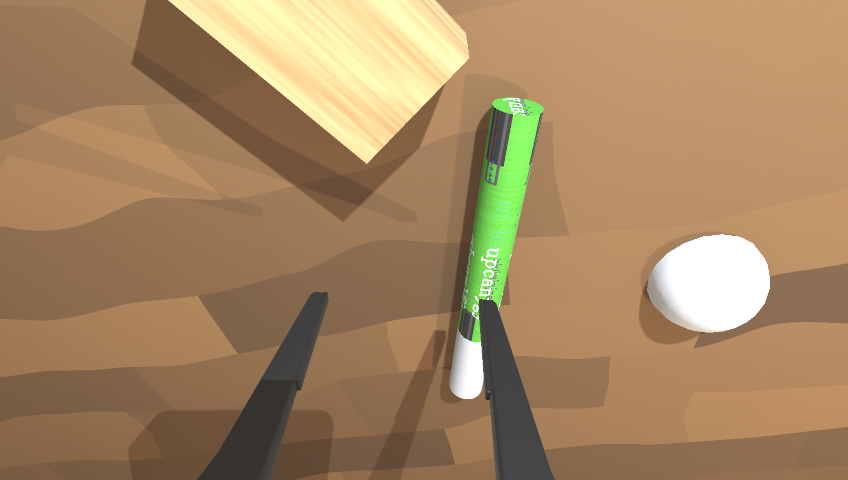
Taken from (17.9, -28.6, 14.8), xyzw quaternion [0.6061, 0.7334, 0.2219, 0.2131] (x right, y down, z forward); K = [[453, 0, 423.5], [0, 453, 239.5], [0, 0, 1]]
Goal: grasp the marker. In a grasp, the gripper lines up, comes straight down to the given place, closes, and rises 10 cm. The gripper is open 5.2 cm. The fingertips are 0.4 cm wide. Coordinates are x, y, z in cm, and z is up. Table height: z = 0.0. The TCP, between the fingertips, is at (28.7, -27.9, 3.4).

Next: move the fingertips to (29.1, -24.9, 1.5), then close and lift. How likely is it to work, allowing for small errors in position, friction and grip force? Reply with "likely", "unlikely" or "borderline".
unlikely

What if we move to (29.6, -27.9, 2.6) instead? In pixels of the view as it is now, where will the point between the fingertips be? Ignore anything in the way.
(401, 301)

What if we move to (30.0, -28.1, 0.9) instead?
(400, 277)

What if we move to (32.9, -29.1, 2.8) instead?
(359, 358)

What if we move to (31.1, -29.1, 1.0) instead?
(372, 295)

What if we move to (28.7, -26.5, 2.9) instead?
(443, 295)
